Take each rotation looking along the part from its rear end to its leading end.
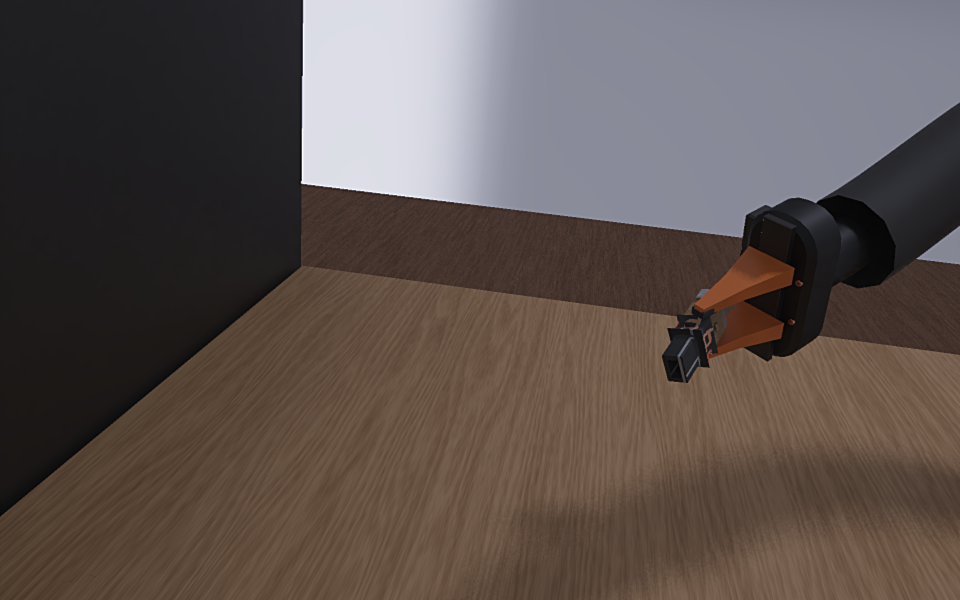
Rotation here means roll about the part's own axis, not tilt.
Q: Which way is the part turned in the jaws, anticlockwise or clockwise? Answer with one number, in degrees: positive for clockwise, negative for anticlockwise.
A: +17
